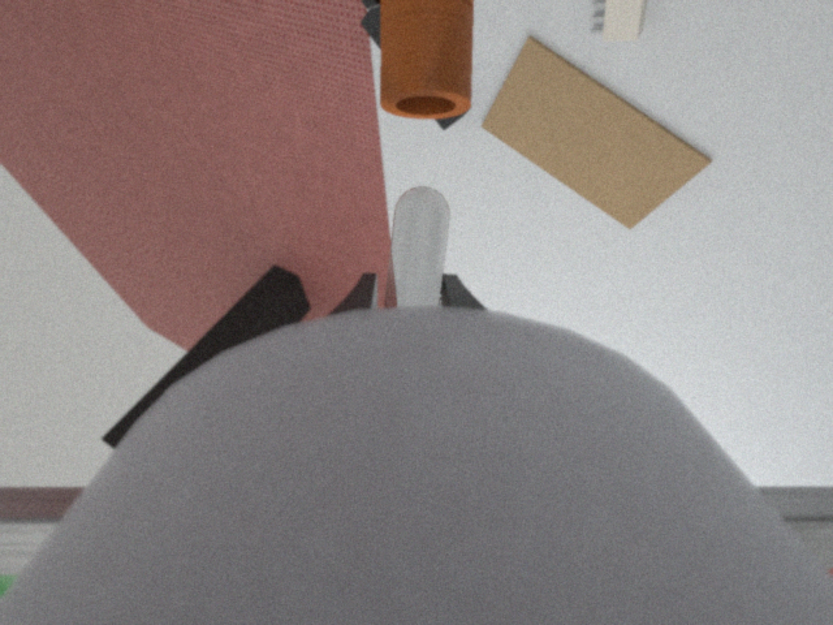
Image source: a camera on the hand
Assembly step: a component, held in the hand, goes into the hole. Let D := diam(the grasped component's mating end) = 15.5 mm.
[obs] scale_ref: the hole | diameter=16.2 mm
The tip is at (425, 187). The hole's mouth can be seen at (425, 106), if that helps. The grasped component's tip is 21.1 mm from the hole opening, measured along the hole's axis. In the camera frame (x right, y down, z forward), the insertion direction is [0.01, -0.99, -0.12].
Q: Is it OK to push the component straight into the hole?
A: Not yet. Swing the component's rear end 5.7 deg right, pivoting on its tip. Then push it straight in.
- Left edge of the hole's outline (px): (395, 106)
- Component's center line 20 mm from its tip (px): (417, 260)
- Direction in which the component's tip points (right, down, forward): [0.11, -0.99, -0.12]
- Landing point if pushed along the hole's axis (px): (426, 106)
